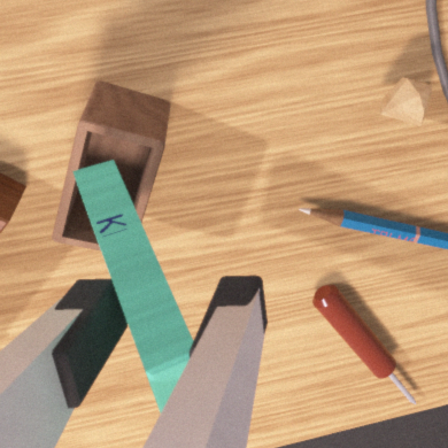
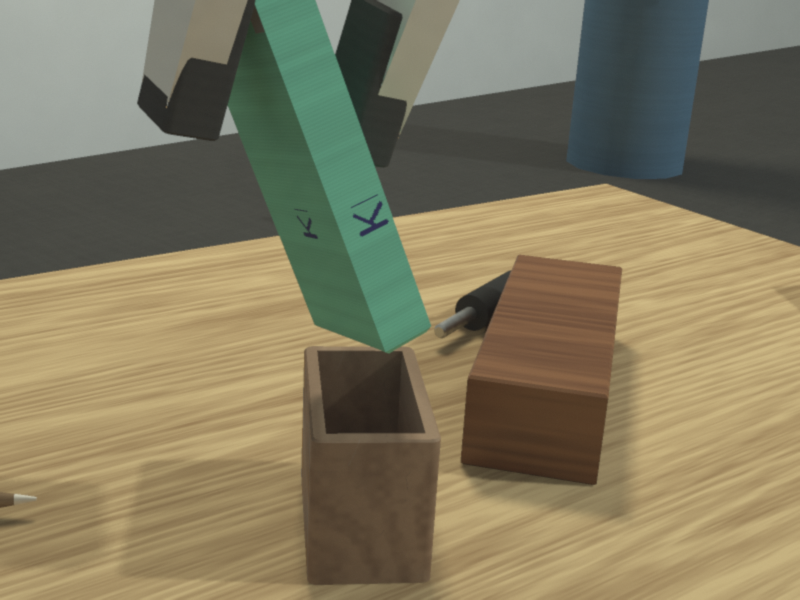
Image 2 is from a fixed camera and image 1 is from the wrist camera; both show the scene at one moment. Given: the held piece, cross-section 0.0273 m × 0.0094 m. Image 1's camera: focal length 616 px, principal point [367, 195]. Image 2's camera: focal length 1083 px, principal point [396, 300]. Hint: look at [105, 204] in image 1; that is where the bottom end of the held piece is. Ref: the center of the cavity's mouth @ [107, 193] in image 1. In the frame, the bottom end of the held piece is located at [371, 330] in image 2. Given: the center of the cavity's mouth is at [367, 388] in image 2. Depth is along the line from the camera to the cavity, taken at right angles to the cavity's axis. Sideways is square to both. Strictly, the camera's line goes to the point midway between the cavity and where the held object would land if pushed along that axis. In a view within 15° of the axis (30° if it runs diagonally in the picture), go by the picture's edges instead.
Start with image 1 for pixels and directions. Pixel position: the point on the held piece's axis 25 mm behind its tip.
[132, 271]

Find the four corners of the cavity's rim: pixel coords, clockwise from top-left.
[87, 130], [154, 148], [124, 249], [61, 236]

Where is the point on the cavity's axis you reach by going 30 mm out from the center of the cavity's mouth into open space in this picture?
[89, 258]

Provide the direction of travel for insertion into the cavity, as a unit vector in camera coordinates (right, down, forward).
[-0.21, -0.52, 0.83]

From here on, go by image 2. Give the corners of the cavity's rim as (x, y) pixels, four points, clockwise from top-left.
[317, 350], [402, 350], [425, 433], [325, 433]

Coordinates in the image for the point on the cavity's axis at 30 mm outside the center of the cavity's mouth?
[374, 234]

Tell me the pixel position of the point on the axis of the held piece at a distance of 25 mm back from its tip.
[322, 200]

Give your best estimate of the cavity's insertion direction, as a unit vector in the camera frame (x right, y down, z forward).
[-0.05, 0.93, 0.36]

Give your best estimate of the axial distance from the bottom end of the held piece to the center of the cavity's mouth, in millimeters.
14.2

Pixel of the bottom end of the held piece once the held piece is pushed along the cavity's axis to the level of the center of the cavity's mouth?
[368, 402]

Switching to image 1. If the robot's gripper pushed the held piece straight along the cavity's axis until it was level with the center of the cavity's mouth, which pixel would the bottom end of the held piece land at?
[113, 176]

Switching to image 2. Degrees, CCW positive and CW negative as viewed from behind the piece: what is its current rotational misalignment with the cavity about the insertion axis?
25°

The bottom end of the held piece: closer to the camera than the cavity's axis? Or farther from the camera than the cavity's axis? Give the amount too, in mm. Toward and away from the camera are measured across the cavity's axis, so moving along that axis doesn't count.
5.8 mm closer

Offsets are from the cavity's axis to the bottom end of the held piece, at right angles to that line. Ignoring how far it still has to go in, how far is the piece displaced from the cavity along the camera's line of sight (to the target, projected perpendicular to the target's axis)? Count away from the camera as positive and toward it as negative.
-5.8 mm

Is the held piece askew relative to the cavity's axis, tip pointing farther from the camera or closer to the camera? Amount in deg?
1° closer

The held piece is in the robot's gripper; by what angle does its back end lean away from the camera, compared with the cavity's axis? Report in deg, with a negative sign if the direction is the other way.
1

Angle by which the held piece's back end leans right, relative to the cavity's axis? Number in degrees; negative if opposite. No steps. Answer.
-22

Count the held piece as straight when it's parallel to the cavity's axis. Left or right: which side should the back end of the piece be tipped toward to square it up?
Right

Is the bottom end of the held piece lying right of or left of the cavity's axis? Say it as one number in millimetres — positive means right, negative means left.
0.3

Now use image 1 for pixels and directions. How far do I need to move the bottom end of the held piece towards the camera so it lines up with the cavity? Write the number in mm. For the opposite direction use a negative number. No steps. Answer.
-5.8

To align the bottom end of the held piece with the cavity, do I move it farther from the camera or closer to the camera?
farther
